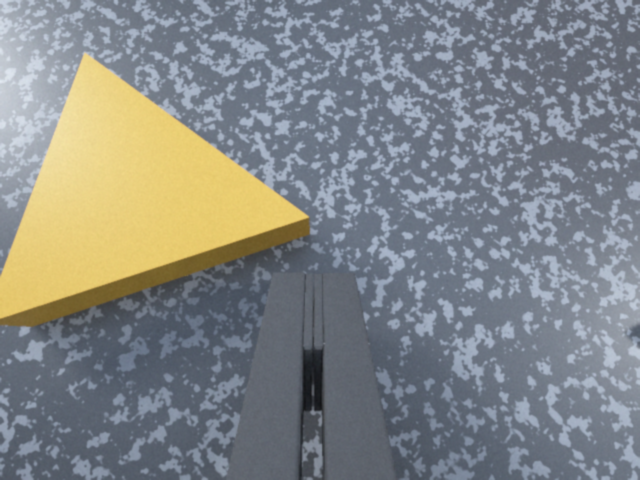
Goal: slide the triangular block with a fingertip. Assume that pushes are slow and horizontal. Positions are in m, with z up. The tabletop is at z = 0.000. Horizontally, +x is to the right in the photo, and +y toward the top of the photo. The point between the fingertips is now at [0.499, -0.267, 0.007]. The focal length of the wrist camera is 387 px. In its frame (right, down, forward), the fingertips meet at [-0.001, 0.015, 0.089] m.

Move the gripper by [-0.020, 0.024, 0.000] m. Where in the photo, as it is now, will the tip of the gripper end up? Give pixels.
[233, 207]

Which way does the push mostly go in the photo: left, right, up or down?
up

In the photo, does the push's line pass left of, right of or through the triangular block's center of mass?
Right of it

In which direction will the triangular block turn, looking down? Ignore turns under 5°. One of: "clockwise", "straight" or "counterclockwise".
counterclockwise

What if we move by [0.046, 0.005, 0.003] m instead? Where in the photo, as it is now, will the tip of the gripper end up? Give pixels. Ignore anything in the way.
[513, 282]

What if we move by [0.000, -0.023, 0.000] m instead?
[313, 414]
